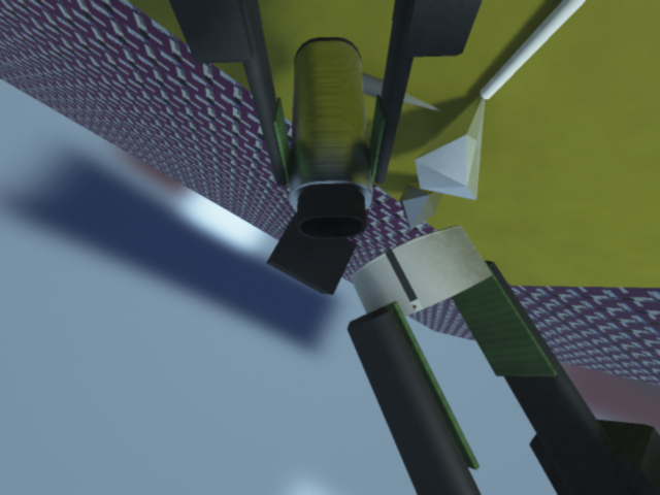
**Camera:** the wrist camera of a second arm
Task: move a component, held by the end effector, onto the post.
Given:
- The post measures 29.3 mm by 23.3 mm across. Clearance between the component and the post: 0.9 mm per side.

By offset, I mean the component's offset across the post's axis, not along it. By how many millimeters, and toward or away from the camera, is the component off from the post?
23.8 mm toward the camera.
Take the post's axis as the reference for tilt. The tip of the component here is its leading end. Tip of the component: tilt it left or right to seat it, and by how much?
Right by 21°
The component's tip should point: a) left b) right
b
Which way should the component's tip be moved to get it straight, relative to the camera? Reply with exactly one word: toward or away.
away
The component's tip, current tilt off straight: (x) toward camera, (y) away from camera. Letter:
x
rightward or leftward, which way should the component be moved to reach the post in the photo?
leftward
